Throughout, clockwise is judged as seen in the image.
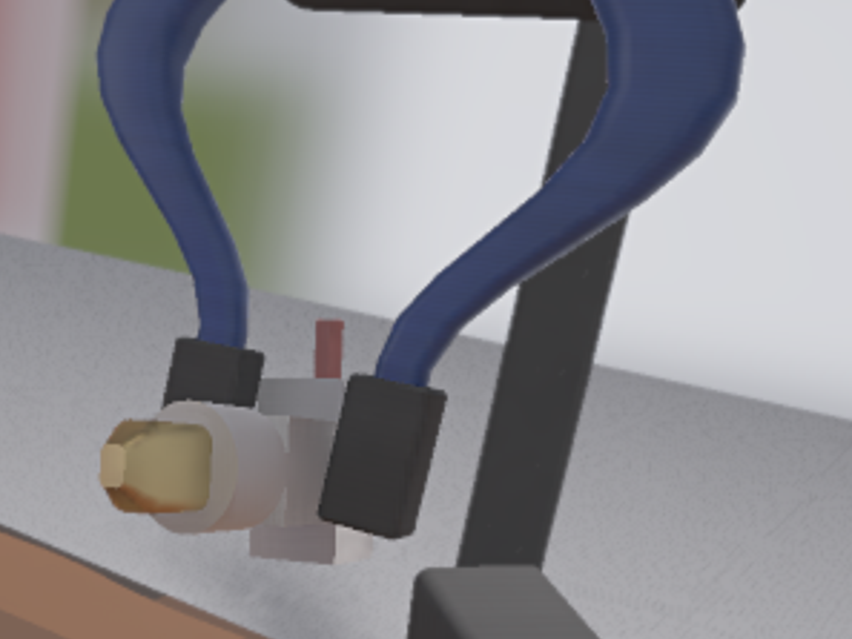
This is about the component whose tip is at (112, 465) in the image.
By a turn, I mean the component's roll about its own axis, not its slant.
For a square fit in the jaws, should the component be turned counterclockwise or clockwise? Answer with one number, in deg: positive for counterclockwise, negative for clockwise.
-11
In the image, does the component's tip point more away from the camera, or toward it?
toward
